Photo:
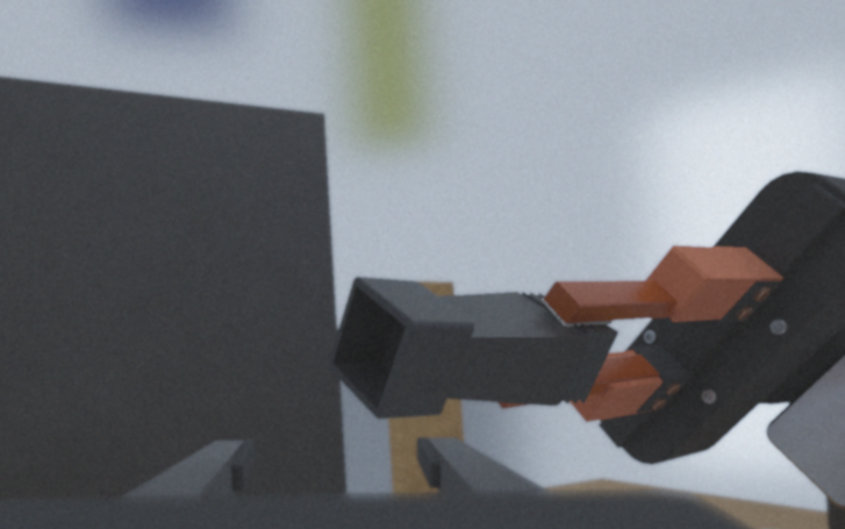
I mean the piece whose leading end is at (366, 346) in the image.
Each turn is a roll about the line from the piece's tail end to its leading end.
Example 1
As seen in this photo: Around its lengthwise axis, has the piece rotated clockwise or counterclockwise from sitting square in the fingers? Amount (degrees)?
Counterclockwise, 16 degrees
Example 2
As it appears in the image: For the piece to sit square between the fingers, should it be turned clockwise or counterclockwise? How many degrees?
Clockwise, 16 degrees
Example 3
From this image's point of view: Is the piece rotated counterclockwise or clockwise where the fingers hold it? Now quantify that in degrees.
Counterclockwise, 16 degrees
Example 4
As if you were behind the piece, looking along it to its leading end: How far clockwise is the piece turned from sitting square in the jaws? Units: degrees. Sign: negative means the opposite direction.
16
